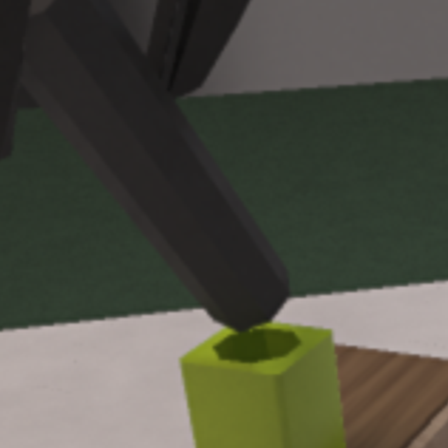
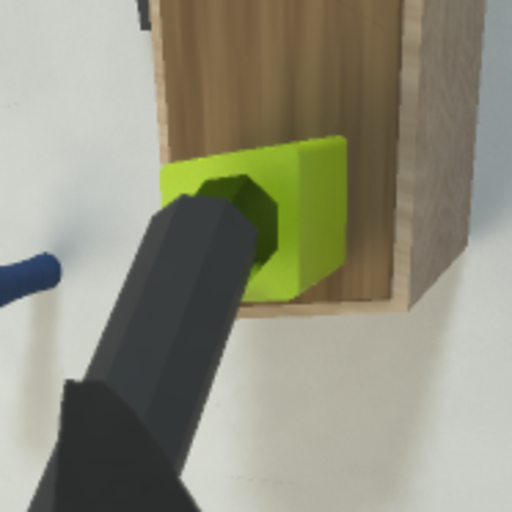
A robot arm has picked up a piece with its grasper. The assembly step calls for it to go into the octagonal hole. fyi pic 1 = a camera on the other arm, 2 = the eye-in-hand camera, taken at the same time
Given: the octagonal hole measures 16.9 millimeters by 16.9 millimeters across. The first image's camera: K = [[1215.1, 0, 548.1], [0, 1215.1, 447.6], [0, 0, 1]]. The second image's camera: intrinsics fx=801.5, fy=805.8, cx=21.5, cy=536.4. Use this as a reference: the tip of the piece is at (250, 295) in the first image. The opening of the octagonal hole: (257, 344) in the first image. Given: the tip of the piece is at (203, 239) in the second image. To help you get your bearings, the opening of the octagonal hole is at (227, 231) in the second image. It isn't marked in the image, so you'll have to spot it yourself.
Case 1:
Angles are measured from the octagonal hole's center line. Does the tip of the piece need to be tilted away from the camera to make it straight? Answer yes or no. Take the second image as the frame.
yes

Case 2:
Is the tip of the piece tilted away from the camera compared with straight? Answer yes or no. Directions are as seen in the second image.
no
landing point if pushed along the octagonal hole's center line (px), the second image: (227, 230)

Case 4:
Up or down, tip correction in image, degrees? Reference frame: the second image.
Down 34°

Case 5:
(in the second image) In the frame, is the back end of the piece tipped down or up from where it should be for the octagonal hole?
down
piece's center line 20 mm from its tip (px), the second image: (166, 336)
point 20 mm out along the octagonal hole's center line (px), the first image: (243, 251)
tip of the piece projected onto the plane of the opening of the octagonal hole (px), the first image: (257, 344)
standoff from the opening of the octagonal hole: 11 mm
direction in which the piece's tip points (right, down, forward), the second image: [0.36, -0.85, 0.38]
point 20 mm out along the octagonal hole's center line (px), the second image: (180, 249)
